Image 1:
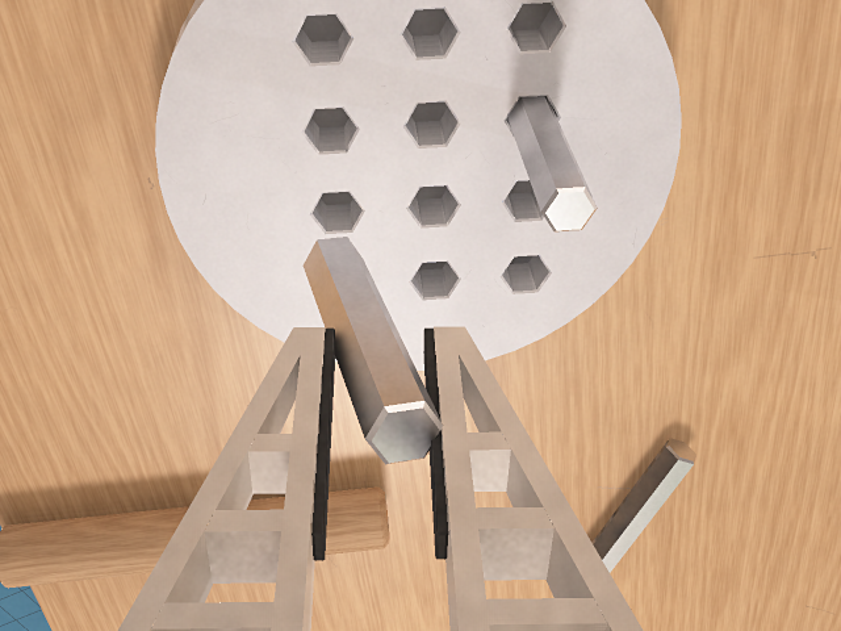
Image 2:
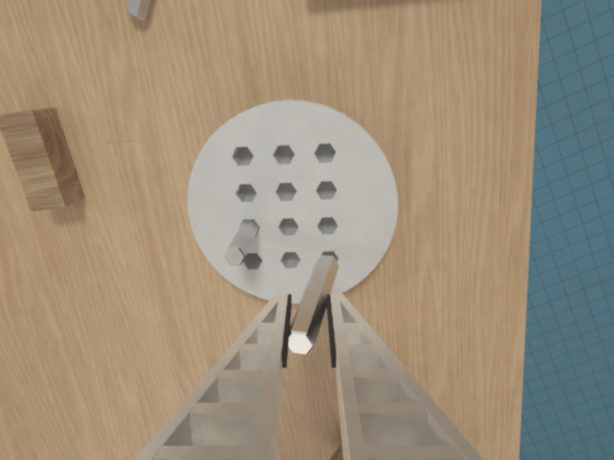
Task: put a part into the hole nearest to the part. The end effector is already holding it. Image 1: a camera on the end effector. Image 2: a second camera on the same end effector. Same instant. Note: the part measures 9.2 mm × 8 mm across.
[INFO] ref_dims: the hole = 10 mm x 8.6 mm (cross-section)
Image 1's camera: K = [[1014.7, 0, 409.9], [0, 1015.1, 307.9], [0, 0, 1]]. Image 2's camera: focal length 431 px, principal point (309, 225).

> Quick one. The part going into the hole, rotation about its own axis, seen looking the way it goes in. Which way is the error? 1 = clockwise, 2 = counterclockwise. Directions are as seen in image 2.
1

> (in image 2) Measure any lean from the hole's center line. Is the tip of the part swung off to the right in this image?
Yes.

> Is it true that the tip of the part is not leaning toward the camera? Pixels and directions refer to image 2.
No

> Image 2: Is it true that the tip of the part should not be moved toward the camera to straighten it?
Yes
